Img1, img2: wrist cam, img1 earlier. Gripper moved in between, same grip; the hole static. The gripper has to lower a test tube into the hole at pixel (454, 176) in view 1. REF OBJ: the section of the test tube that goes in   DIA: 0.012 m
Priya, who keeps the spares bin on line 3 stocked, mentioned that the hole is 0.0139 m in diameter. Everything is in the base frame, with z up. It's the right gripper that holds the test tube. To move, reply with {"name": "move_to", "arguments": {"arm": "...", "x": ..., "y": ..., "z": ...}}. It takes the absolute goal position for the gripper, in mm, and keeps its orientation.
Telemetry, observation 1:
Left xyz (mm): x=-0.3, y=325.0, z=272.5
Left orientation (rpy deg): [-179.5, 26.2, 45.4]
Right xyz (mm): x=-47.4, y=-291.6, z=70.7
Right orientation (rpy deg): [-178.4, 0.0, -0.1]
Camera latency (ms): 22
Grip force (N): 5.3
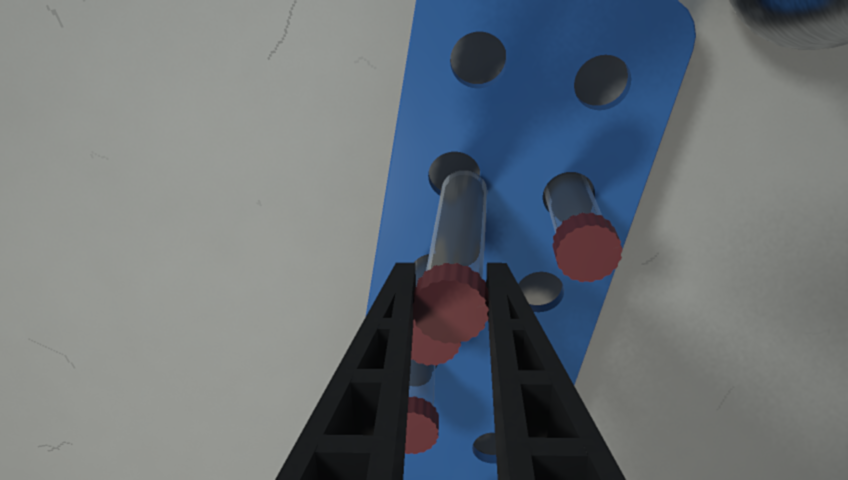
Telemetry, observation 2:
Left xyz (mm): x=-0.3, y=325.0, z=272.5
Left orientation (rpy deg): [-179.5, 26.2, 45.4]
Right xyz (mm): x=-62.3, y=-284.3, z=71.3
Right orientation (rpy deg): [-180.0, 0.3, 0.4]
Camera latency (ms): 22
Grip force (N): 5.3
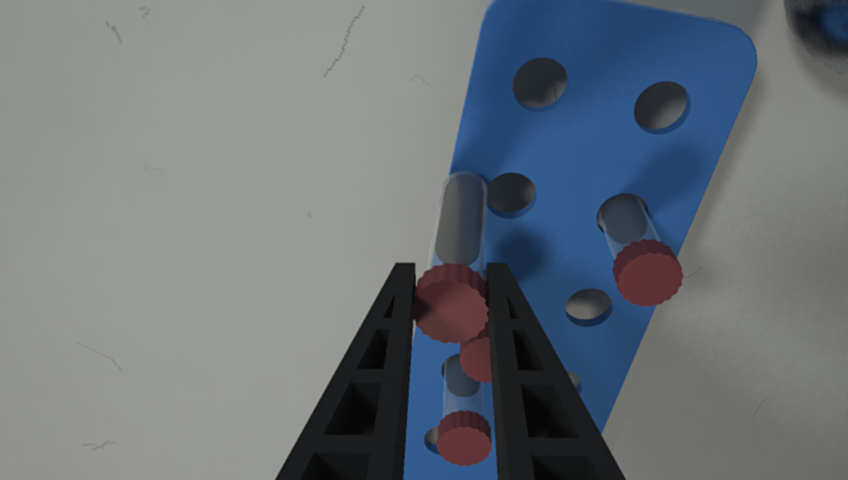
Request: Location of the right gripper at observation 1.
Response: x=-47.4, y=-291.6, z=70.7
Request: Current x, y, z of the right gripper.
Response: x=-62.3, y=-284.3, z=71.3
